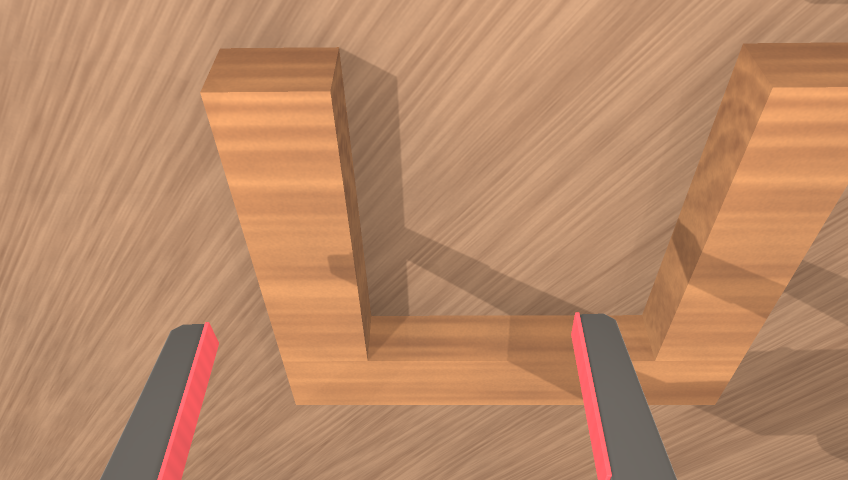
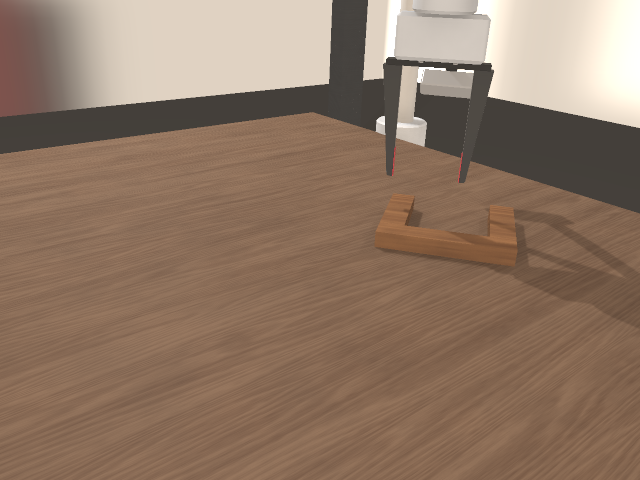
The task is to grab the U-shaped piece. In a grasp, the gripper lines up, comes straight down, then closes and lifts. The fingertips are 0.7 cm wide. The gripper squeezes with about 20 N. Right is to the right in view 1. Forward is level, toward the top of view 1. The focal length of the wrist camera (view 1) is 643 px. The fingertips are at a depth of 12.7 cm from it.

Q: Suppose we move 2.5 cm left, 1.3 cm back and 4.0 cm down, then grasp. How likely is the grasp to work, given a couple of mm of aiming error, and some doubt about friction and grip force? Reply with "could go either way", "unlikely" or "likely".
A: likely
